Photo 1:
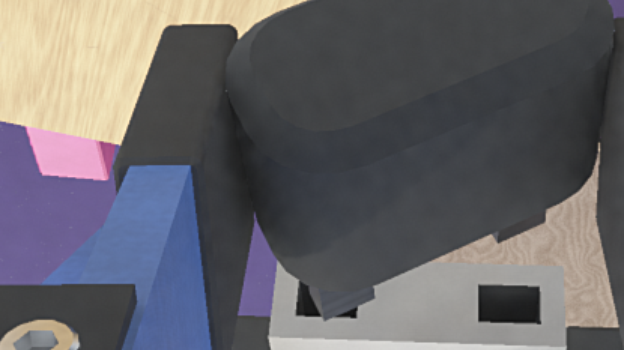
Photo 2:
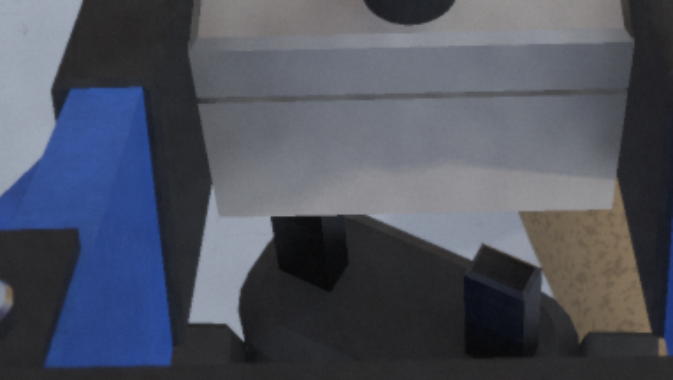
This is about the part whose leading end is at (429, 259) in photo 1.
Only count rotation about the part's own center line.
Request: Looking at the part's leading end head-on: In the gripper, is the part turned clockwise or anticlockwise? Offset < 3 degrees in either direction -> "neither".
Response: clockwise
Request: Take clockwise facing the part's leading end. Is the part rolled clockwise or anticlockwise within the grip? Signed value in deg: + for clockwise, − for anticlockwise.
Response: +26.0
